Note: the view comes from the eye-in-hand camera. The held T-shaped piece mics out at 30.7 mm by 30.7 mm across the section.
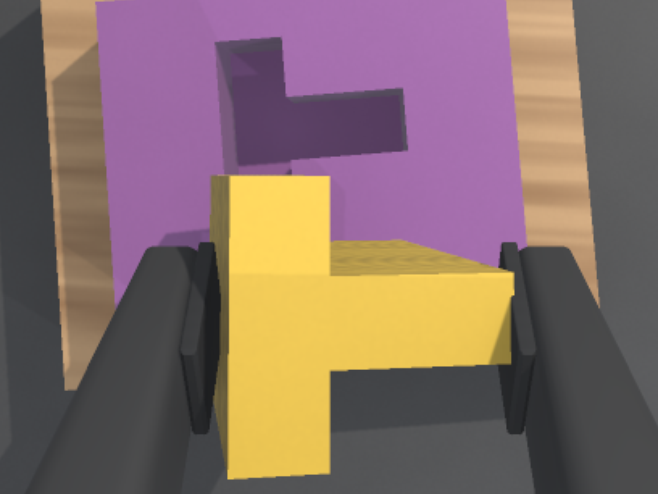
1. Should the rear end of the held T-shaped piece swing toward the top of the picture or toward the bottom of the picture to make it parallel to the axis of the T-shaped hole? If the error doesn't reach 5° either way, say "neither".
neither
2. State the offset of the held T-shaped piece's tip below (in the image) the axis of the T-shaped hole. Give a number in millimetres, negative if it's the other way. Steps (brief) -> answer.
Tip at (307, 272), T-shaped hole at (313, 126)
Gap along the axis ≈ 12.8 mm
Pushed straight in, it lands at (311, 263)
Its miss has a component of 137.3 px toward the bottom of the picture
Scale that way ≈ 5.85 px/mm
Offset = 137.3 / 5.85 = 23.5 mm
Final answer: 23.5
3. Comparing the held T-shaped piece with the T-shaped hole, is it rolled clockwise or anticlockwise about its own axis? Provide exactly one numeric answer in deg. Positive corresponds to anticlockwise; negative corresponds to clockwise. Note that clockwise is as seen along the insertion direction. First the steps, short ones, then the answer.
Across its tip, its midline runs from (307, 370) to (307, 174)
Matched to the T-shaped hole, that would run from (314, 370) to (300, 175)
So it's rolled about 4° clockwise
Final answer: -4
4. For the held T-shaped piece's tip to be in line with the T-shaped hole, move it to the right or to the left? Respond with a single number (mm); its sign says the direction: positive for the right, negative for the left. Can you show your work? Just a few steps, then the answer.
Tip at (307, 272), T-shaped hole at (313, 126)
Gap along the axis ≈ 12.8 mm
Pushed straight in, it lands at (311, 263)
Its miss has a component of 1.2 px to the left
Scale that way ≈ 5.82 px/mm
Offset = 1.2 / 5.82 = 0.2 mm
Final answer: 0.2
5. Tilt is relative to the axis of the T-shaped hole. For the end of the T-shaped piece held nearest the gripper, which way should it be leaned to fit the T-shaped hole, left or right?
left
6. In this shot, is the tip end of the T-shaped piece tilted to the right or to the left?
It's tilted to the left.
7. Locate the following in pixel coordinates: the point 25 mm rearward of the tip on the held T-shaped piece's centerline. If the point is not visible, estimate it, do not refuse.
(332, 290)
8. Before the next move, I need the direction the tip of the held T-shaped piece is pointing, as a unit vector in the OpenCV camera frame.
[-0.18, 0.07, 0.98]
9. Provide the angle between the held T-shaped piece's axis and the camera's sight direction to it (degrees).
9
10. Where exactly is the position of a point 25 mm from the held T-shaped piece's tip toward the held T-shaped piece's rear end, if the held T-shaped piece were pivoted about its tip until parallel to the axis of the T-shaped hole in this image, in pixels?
(296, 293)
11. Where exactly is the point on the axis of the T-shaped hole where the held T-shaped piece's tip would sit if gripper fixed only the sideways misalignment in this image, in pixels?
(309, 124)
